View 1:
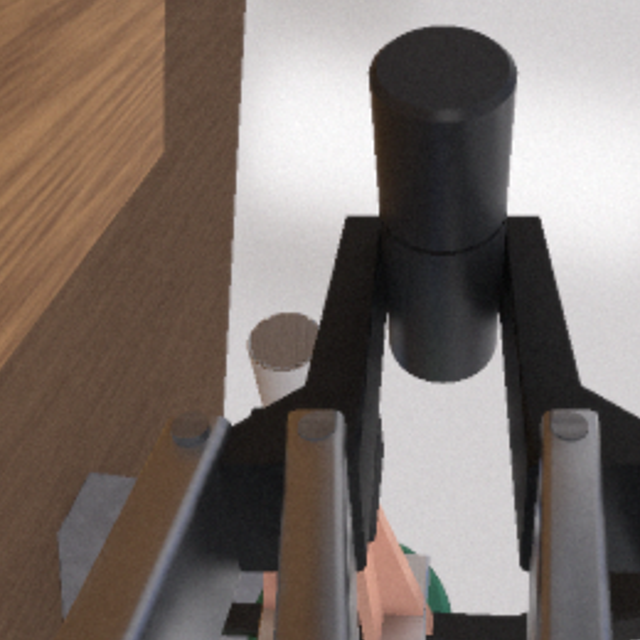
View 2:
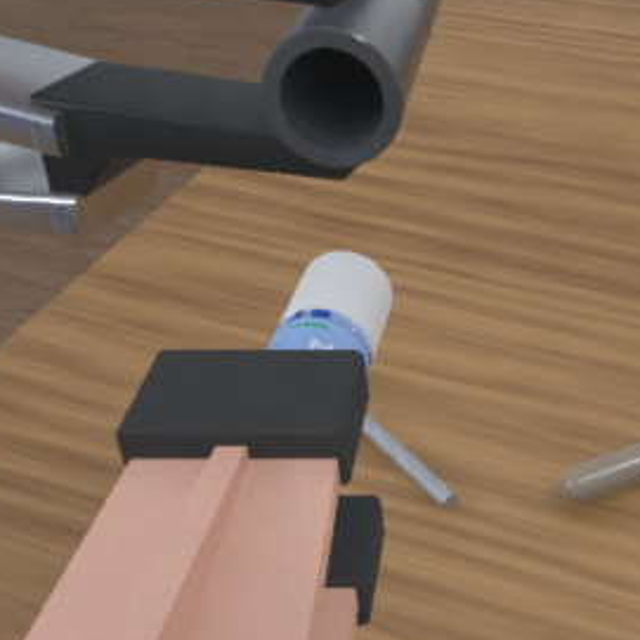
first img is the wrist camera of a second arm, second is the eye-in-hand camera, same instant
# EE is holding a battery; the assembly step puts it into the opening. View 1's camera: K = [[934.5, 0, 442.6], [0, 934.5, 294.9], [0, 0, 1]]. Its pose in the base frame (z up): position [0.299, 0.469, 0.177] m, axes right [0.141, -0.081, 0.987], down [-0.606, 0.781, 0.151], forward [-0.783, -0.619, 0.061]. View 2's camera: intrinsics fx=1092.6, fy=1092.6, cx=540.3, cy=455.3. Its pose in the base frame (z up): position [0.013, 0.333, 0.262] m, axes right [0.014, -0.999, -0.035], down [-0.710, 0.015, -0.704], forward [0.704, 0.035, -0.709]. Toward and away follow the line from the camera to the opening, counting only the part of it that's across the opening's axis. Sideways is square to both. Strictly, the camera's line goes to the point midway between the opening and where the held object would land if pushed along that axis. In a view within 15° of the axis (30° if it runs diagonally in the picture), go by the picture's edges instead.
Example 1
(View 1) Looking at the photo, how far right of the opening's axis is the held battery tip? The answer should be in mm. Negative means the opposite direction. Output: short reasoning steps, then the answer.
Leading end at (285, 339), opening at (443, 339)
Gap along the axis ≈ 1.3 mm
Pushed straight in, it lands at (284, 335)
Its miss has a component of 157.4 px left
Scale that way ≈ 5.36 px/mm
Offset = 157.4 / 5.36 = 29.4 mm
Answer: -29.4
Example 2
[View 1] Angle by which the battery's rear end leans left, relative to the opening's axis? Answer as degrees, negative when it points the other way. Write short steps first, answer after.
Leading end at (285, 339)
10 mm back along its center line: (291, 371)
If it were straight, that would be at (291, 369)
The difference has a component of 0.3 px left
At about 5.14 px/mm, that's 0.3 / 5.14 = 0.1 mm
Its rear end leans asin(0.1 / 10) = 1° that way, so its leading end points right
Answer: 1
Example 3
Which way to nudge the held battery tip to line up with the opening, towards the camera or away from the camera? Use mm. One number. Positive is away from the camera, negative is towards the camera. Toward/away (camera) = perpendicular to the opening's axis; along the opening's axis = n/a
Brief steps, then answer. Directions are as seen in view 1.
View 1: leading end at (285, 339), opening at (443, 339)
View 2: leading end at (347, 291), opening at (331, 100)
Let g be the gap along the axis, d the offset away from view 1's camera, and s the offset to the right in view 1
s ≈ -29.3 mm
In view 1 it looks 0.1 mm out along the axis: 0.58 g - 0.8 d - 0.12 s = 0.1
In view 2 it looks 14.9 mm across the axis (right is positive): 0.94 d - 0.35 s = 14.9
Solving: g = 0.9 mm, d = 4.9 mm
Answer: -4.9
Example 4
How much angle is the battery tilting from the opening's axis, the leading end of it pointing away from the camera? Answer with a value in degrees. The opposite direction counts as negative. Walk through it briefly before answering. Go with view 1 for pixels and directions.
Leading end at (285, 339)
10 mm back along its center line: (291, 371)
If it were straight, that would be at (291, 369)
The difference has a component of 1.6 px towards the camera
At about 4.2 px/mm, that's 1.6 / 4.2 = 0.4 mm
Its rear end leans asin(0.4 / 10) = 2° that way, so its leading end points away from the camera
Answer: 2
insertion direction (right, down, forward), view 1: [0.00, -0.62, -0.78]
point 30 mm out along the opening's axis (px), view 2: (288, 186)
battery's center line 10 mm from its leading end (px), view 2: (334, 323)
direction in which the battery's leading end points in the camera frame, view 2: [0.06, -0.60, 0.80]
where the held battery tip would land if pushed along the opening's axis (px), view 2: (349, 287)
